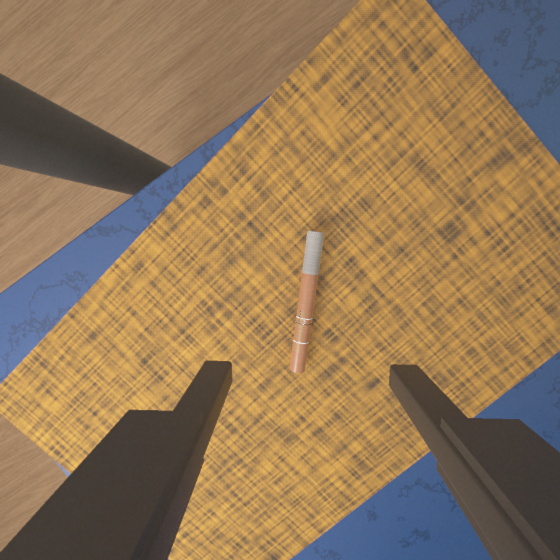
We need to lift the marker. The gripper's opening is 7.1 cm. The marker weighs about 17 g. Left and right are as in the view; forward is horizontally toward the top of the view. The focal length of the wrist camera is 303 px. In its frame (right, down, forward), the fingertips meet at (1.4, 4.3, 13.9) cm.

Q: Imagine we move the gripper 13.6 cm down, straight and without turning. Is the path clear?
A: Yes.

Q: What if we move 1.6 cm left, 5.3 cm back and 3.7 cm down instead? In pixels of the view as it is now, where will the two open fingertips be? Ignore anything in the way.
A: (219, 424) and (336, 427)

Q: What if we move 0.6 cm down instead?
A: (235, 365) and (384, 368)

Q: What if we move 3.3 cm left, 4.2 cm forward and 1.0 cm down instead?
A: (165, 277) and (314, 279)

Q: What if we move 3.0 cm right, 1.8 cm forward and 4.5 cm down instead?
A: (296, 309) and (416, 311)

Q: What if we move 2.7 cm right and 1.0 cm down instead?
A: (291, 362) and (437, 365)

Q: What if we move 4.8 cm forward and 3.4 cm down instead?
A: (242, 261) and (372, 262)

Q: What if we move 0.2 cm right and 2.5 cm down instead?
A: (245, 350) and (377, 352)

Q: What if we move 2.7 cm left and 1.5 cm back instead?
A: (176, 400) and (327, 404)
